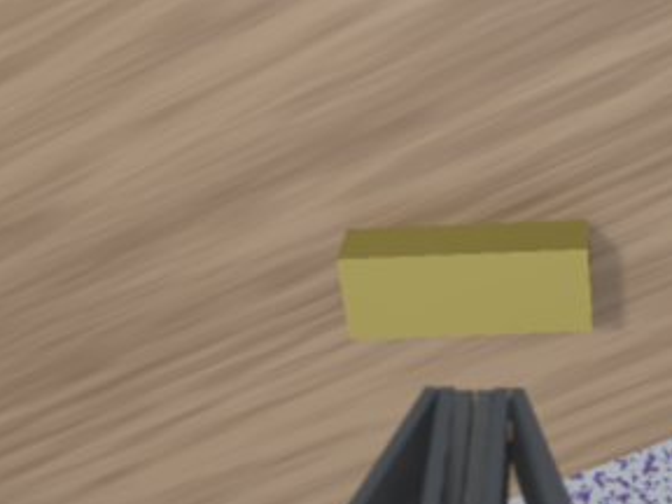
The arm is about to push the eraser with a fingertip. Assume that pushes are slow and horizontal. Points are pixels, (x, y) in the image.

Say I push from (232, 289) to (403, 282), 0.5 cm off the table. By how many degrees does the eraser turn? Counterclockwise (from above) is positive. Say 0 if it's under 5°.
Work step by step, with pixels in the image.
In the image, it goes mostly right.
The center of mass is at (468, 279).
The push's line passes through the center of mass.
Pushing right, through the center of mass, slides it with almost no turn.
Answer: 0
